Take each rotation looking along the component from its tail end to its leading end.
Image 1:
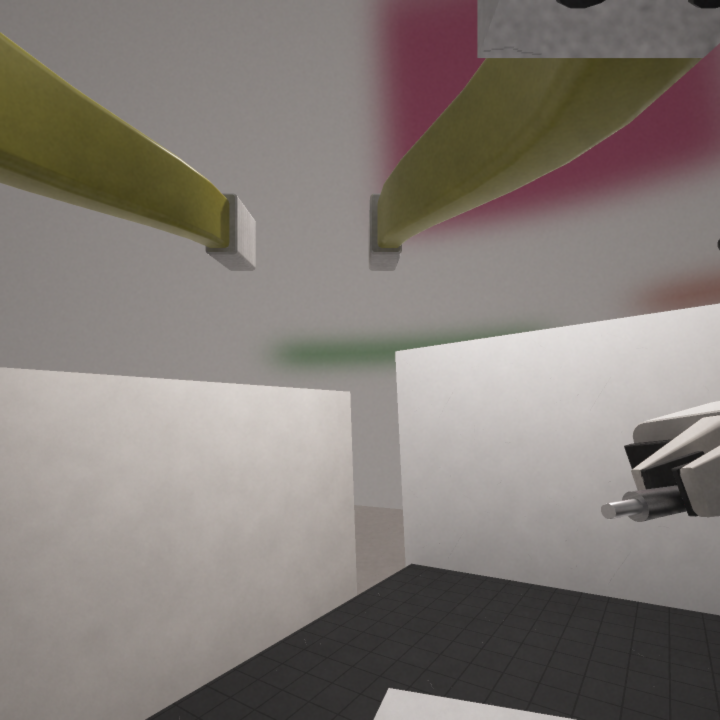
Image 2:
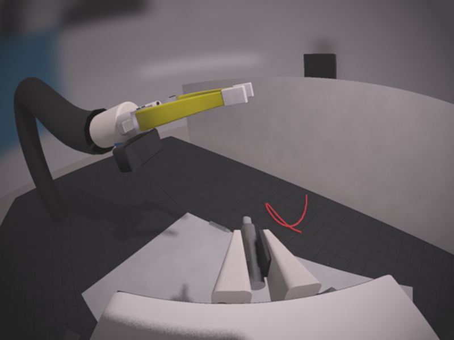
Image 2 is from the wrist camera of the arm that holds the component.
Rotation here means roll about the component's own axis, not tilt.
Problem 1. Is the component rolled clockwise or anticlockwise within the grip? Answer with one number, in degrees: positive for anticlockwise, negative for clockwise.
-16
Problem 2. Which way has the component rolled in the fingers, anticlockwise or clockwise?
clockwise
